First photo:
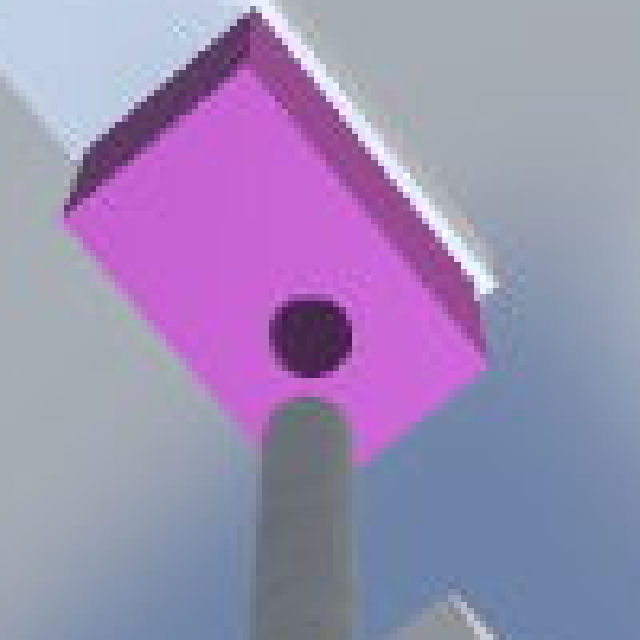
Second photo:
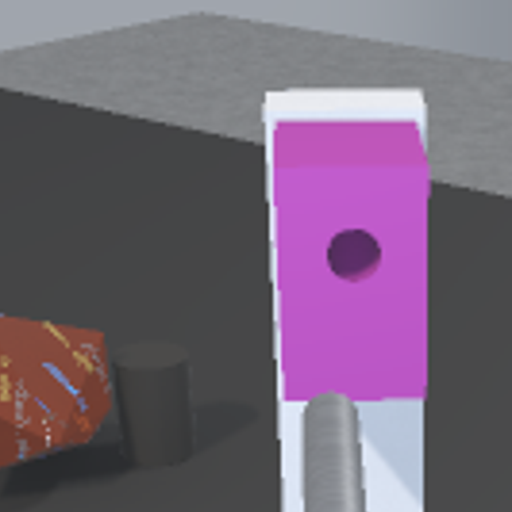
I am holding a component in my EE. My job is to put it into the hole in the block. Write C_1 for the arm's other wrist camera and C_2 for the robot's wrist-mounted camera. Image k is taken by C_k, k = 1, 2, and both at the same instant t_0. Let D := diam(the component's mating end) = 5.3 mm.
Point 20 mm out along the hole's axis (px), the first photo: (308, 429)
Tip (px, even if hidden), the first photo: (308, 435)
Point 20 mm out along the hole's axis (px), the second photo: (360, 316)
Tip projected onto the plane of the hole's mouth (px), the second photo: (324, 290)
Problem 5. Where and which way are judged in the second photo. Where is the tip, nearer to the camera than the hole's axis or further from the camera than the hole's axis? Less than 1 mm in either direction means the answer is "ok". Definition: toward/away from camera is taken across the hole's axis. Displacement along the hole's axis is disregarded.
Further
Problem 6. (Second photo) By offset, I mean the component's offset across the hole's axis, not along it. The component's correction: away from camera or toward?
Toward the camera.
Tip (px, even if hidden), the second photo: (330, 416)
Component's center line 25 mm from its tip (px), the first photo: (304, 602)
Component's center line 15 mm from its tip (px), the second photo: (333, 484)
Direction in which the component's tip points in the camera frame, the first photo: [-0.03, -0.48, 0.88]
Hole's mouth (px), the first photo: (310, 336)
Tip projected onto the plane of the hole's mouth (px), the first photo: (312, 264)
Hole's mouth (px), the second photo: (354, 255)
